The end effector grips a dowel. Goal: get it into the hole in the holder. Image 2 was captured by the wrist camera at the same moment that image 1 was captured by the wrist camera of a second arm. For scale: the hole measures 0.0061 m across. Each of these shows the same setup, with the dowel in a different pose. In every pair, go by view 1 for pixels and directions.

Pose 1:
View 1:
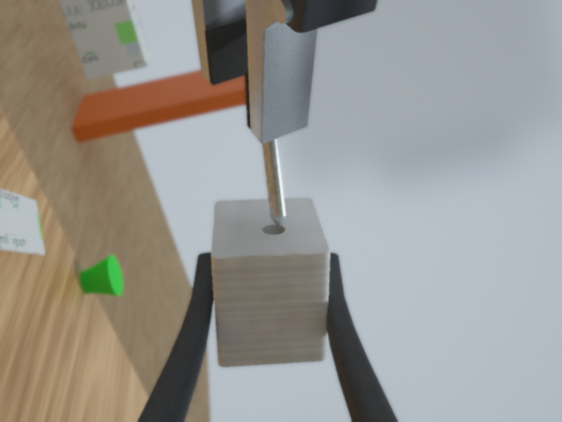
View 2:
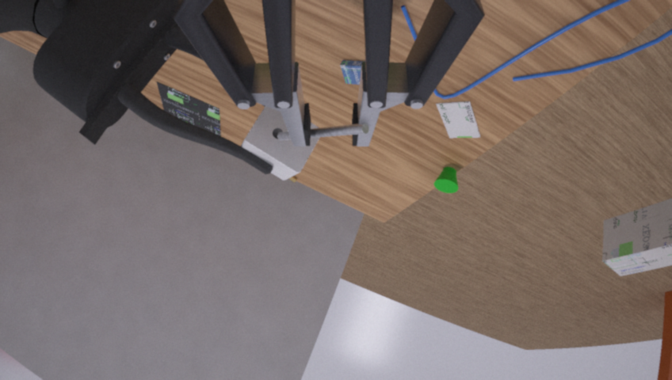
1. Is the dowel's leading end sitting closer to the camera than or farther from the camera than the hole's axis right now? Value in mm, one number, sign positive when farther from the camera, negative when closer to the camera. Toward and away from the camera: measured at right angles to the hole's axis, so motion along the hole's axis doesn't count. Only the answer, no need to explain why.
1.0

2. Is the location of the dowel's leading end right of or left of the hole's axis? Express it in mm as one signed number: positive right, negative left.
1.5

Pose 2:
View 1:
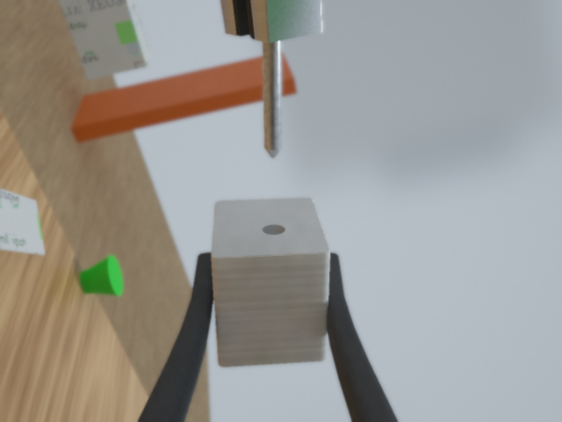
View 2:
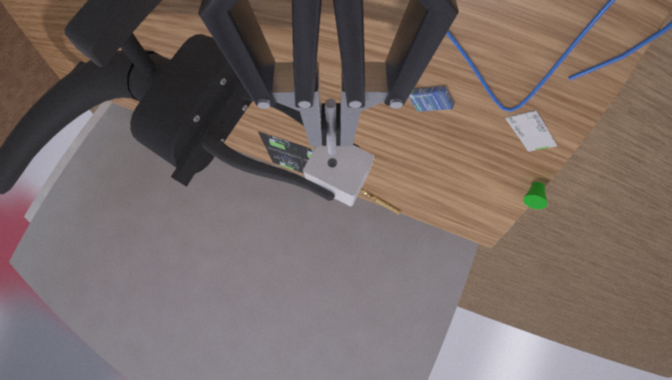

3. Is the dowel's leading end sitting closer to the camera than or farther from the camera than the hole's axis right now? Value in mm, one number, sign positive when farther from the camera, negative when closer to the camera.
0.0

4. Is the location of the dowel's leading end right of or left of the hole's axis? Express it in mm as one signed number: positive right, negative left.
0.0

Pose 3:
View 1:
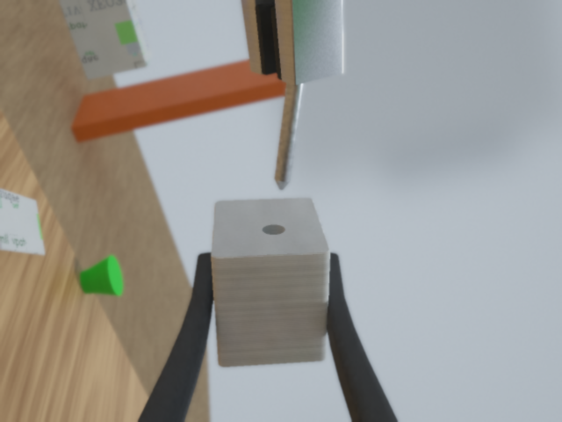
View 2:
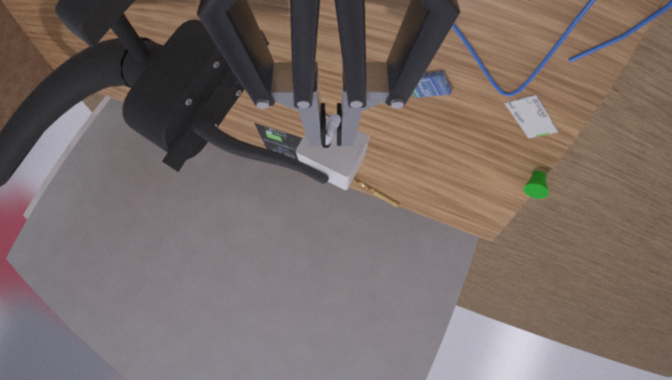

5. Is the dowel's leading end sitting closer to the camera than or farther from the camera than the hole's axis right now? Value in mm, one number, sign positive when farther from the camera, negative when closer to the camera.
2.0

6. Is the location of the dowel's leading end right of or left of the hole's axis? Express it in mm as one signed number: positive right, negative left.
2.0
